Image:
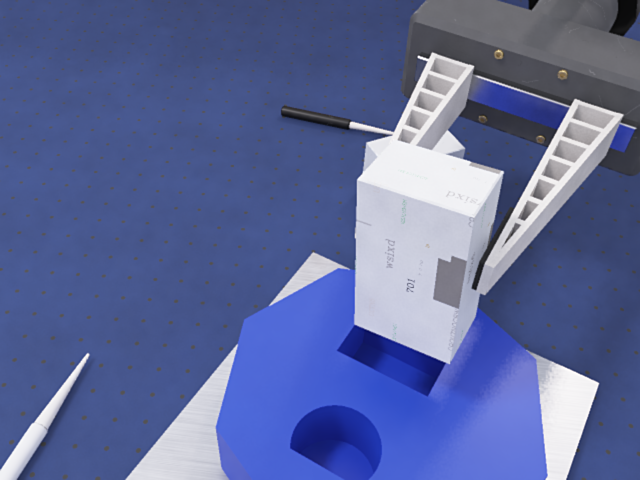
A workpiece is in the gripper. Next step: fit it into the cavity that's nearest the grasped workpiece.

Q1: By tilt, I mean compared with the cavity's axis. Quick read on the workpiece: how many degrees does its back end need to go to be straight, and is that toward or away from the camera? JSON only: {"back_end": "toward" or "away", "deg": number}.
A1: {"back_end": "toward", "deg": 4}

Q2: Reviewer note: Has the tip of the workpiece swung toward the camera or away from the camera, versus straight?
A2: The tip has swung 4° toward the camera.

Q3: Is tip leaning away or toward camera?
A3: toward

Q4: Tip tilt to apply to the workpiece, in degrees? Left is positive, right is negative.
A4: +5°

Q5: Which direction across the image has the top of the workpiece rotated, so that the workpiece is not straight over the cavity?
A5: Left

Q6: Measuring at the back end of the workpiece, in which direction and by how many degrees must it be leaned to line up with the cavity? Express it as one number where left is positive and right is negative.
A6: -5°

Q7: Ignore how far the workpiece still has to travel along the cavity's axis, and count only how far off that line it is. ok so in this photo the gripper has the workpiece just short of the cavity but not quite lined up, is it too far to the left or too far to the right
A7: too far to the right

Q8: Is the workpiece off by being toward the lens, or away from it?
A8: Toward the lens, 5 mm.

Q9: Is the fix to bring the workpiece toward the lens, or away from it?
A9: Away from the lens, 5 mm.

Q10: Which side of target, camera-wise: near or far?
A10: Near.
